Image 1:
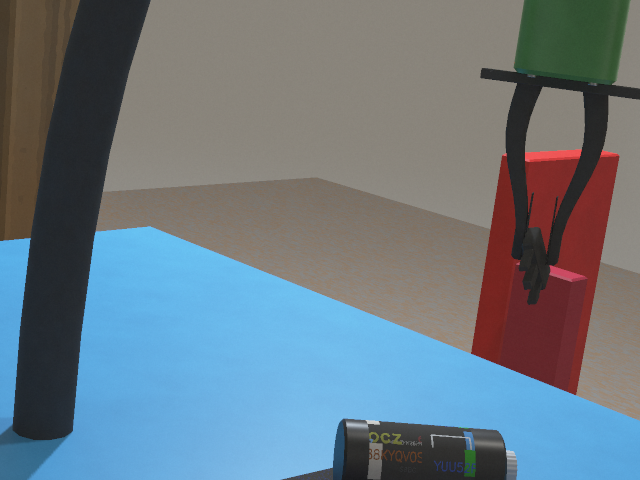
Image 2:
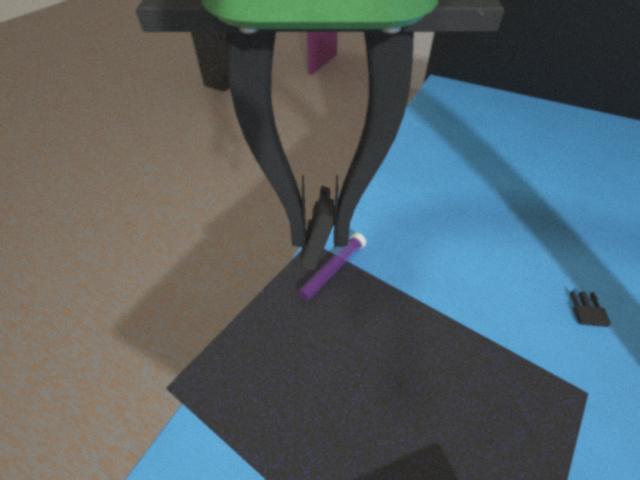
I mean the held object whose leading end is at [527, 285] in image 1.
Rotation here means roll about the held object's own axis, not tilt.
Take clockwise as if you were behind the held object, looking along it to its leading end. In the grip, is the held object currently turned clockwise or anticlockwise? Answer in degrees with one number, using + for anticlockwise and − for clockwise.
-19.1
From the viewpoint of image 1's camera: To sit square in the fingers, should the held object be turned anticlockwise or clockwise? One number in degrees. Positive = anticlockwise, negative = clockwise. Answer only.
-19.1
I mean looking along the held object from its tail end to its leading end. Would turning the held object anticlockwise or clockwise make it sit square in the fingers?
anticlockwise
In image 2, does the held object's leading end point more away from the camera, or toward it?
away
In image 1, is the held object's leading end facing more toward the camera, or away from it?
toward
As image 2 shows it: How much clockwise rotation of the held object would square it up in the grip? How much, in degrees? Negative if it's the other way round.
-19.1
